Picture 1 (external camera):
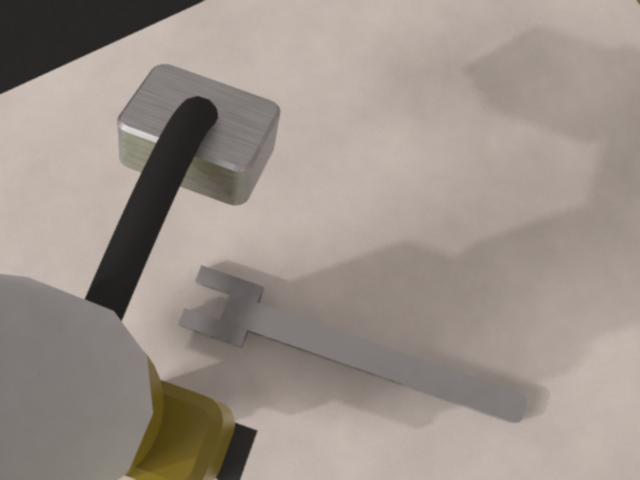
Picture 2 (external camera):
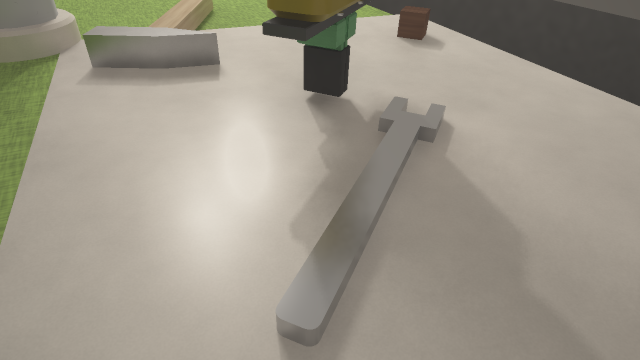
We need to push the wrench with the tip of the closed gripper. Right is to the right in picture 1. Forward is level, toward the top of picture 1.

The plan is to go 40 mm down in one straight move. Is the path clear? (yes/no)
no
